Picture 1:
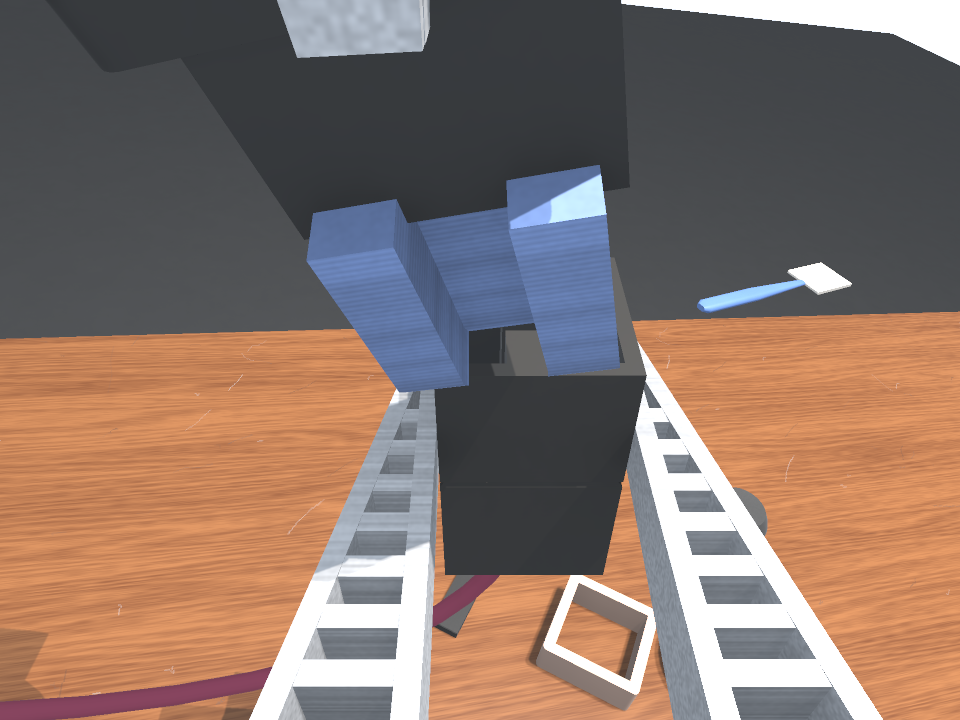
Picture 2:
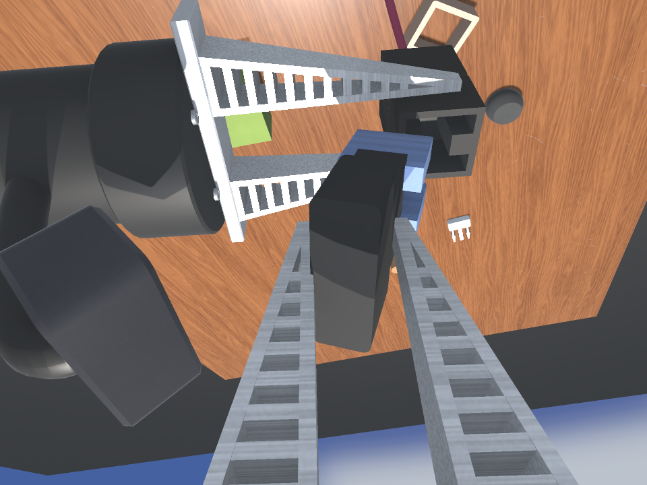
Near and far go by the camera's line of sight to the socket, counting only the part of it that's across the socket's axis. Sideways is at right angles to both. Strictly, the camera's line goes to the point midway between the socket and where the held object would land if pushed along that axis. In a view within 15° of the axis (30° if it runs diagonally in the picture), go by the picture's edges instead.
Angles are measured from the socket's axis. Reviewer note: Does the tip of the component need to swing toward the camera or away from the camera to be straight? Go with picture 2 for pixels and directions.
The tip needs to swing 18° toward the camera.

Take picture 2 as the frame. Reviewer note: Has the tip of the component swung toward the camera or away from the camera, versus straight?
The tip has swung 18° away from the camera.

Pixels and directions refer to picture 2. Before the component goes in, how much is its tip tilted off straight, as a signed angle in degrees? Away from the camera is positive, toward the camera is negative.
+18°

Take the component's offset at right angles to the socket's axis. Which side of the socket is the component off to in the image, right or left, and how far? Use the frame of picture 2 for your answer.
Left, 16 mm

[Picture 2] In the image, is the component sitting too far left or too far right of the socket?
Left

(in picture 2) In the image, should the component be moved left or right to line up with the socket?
Right

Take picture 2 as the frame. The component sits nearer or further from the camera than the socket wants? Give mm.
Nearer, 11 mm.

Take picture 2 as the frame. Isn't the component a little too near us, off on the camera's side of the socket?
Yes

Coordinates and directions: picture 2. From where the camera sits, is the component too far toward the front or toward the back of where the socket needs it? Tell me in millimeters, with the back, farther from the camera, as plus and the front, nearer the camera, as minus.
-11 mm

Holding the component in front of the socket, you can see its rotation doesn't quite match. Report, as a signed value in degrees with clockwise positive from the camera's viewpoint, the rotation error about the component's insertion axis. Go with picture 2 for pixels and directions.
+2 degrees

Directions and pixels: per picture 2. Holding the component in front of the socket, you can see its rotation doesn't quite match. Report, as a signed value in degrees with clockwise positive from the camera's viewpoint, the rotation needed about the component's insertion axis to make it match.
-2 degrees

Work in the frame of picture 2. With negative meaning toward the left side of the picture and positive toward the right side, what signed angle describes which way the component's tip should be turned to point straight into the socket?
-13°
